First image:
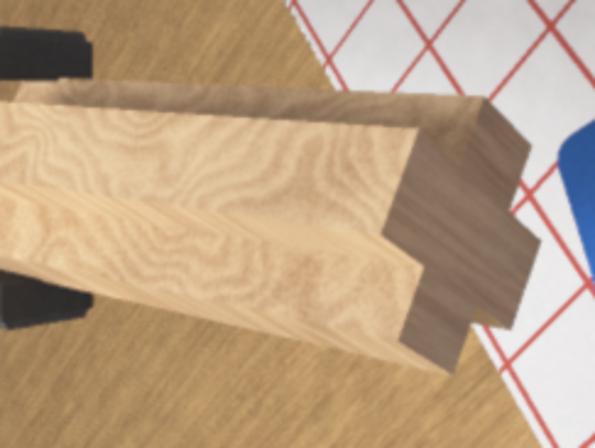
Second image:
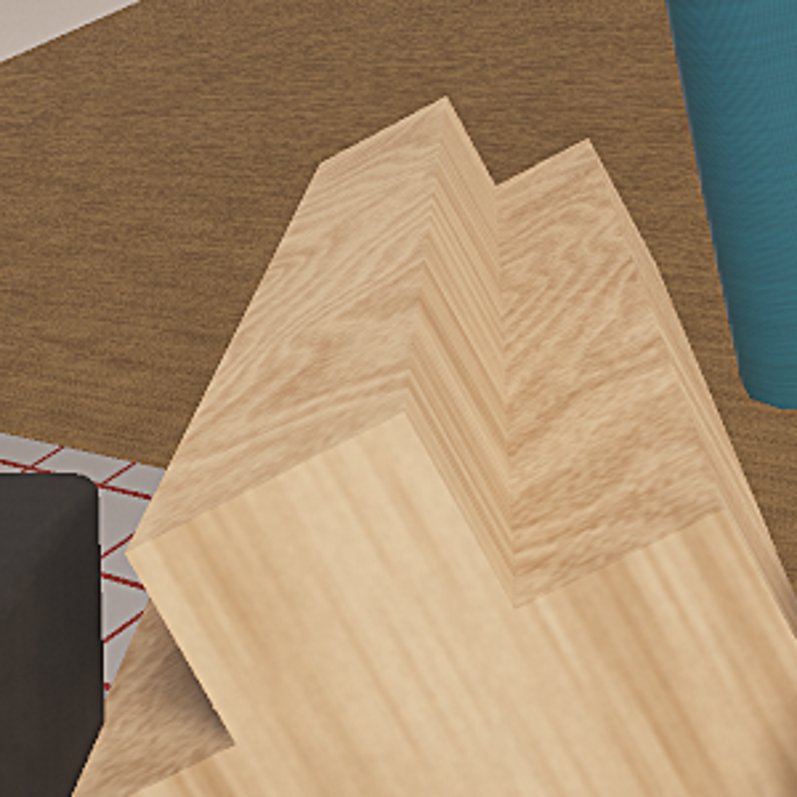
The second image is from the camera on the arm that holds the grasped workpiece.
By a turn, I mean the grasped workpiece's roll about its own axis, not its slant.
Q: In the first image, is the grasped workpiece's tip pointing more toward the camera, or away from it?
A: Toward

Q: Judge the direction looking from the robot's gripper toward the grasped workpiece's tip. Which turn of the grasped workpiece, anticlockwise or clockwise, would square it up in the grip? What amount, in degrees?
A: 28.0° clockwise

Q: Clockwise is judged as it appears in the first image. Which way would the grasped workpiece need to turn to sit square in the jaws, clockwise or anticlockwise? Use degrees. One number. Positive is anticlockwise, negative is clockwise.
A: +28.0
